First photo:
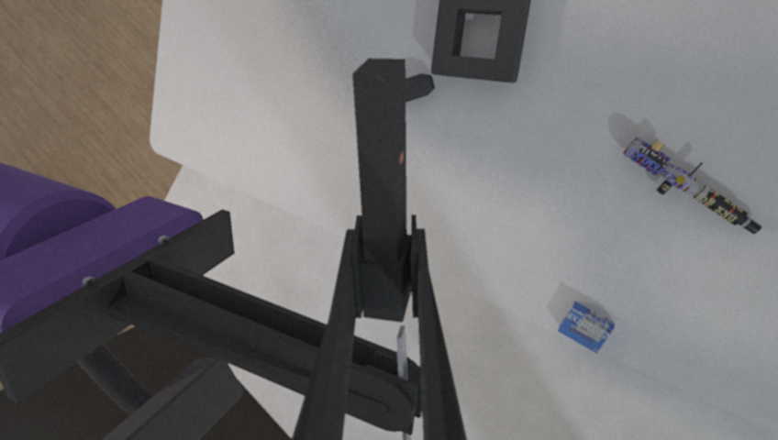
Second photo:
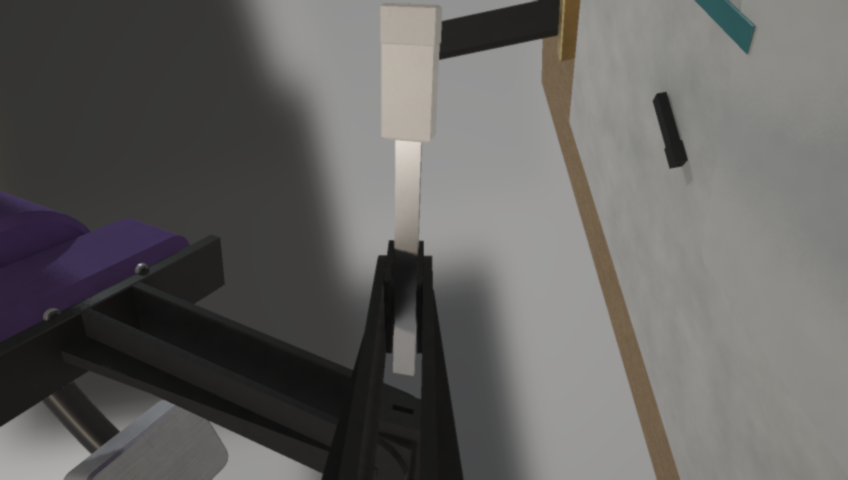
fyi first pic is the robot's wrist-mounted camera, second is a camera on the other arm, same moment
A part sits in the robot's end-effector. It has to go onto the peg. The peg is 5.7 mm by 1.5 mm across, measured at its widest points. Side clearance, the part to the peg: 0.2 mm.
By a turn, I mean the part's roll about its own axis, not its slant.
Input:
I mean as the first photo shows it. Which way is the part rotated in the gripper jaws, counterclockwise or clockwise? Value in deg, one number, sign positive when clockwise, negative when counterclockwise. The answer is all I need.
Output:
11
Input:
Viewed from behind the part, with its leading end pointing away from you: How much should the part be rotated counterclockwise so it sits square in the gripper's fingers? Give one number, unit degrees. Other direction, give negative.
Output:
11
